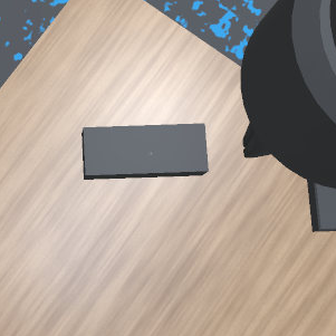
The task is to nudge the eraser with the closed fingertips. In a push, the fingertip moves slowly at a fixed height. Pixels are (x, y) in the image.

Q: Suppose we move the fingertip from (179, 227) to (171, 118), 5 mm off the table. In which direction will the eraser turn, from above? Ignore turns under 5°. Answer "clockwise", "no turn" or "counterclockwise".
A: counterclockwise
